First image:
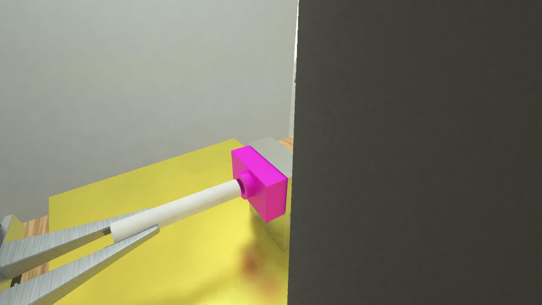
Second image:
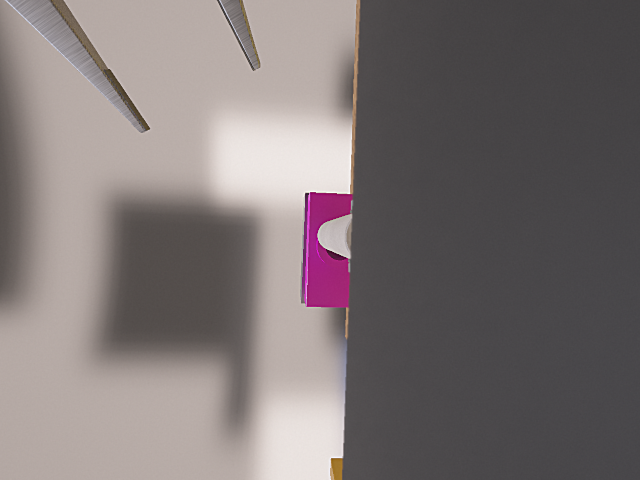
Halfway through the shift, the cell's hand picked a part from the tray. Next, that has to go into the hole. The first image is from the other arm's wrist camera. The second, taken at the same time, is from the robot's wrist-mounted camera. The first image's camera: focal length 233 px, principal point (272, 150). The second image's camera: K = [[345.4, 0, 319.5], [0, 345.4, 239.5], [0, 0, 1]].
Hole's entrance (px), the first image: (240, 186)
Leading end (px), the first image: (237, 187)
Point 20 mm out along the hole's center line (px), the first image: (222, 193)
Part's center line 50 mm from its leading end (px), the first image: (184, 207)
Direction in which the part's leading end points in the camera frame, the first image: [0.83, -0.27, 0.49]
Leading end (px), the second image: (332, 235)
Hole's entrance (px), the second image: (339, 245)
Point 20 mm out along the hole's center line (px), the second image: (345, 247)
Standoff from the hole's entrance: 7 mm
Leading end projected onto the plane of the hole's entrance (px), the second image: (330, 235)
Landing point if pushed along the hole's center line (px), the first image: (243, 185)
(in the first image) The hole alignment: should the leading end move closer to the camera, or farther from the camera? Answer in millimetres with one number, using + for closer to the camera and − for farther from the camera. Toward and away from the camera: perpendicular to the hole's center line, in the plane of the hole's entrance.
-9
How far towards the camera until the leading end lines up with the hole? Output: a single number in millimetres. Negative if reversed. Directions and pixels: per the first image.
-9
